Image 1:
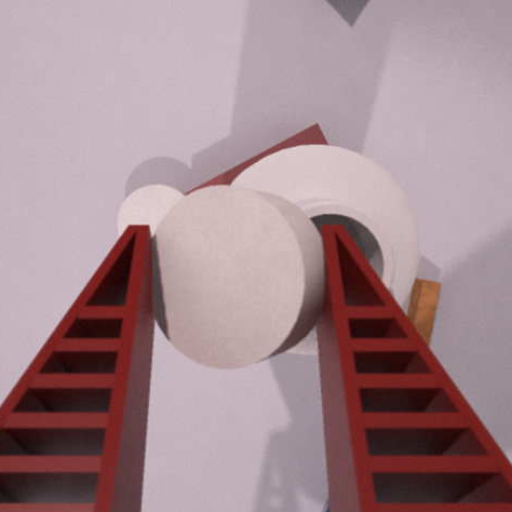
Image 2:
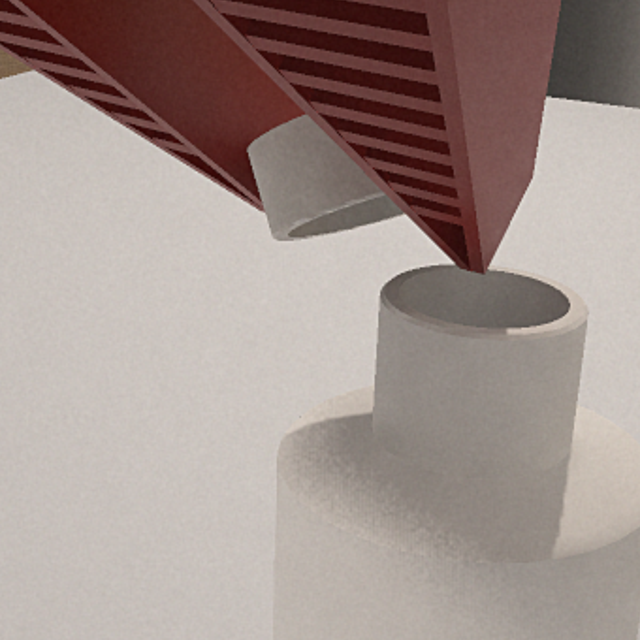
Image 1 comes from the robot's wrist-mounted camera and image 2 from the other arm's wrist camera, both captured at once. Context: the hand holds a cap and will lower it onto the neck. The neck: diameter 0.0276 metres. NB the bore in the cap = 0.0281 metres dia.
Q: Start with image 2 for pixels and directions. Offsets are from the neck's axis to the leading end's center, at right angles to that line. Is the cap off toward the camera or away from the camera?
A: away from the camera
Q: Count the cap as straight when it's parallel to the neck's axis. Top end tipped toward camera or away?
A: away
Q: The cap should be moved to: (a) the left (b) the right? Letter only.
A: b
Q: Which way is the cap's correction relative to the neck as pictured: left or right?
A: Right
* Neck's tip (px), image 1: (329, 267)
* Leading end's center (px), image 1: (251, 274)
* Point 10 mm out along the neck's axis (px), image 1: (338, 276)
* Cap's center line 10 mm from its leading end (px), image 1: (225, 276)
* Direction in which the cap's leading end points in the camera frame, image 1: [0.49, -0.01, 0.87]
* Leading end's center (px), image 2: (387, 207)
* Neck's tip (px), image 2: (484, 296)
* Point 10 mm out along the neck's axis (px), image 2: (491, 223)
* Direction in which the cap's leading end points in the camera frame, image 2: [0.28, 0.96, 0.01]
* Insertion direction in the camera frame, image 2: [-0.07, 0.92, 0.39]
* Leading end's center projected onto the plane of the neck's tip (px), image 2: (383, 266)
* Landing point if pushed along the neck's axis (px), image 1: (249, 267)
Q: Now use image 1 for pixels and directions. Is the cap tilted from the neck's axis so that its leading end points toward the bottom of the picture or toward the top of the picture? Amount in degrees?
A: Down, 6°
